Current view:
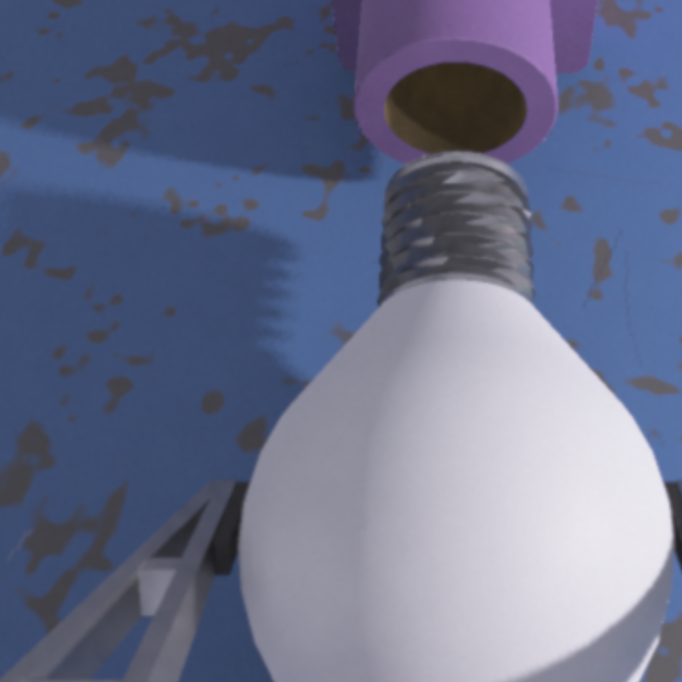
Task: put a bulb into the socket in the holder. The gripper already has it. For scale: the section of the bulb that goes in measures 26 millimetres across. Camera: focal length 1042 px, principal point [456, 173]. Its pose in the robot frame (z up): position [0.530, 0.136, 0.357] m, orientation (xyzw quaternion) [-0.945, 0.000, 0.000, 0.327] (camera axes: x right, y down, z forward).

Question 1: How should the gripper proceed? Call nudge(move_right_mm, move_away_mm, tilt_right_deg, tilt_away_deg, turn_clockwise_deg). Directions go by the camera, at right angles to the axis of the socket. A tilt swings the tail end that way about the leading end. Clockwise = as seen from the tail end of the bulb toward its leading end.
nudge(-0.1, -0.1, 0, 0, 0)
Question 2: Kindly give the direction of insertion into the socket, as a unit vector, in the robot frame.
[0.00, 1.00, 0.00]
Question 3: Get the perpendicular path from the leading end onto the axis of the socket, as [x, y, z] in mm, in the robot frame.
[-0.1, 0.0, 0.1]
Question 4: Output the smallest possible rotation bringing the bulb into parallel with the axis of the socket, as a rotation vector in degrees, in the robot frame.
[0, 0, 0]
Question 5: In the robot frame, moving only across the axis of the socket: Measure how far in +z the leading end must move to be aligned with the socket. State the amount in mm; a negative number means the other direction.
0.1
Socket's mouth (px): [455, 111]
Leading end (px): [456, 193]
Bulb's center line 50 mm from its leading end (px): [456, 467]
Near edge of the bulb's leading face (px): [456, 151]
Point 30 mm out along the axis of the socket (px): [455, 245]
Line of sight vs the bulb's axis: 53°
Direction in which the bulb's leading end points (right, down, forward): [0.00, -0.79, 0.62]
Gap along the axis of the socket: 19.1 mm
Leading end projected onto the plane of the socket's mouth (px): [456, 112]
